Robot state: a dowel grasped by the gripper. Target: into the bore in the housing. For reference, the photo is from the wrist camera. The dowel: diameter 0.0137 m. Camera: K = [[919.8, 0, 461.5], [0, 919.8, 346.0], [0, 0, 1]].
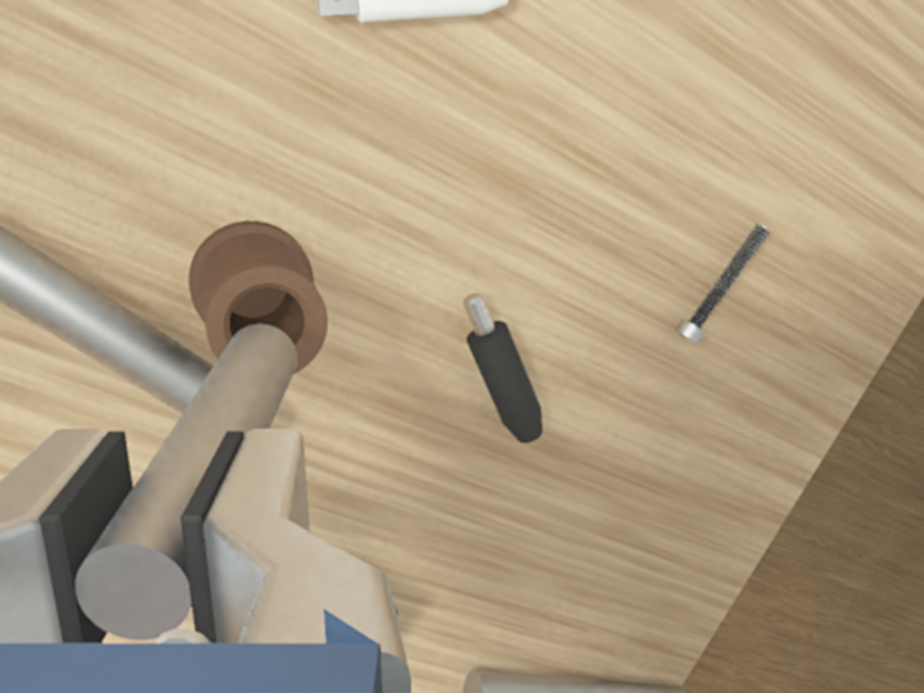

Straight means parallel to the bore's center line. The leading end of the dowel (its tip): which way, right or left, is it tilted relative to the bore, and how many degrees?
Right, 17°

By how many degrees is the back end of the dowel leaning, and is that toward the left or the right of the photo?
17°, toward the left.

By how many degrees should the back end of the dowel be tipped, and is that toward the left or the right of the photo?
17°, toward the right.

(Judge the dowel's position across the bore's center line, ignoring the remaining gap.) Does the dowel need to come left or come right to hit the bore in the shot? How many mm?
Right, 3.1 mm

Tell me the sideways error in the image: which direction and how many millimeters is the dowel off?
Left, 3.1 mm

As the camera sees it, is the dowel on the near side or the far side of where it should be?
the far side

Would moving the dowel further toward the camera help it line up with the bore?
Yes
